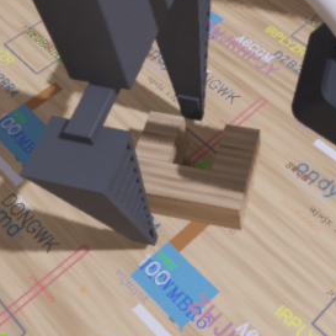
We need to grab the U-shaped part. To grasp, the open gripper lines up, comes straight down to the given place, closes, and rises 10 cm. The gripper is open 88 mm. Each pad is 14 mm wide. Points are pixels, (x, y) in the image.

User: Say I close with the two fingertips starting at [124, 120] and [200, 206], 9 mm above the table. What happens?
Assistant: A finger hits the U-shaped part on the way in.
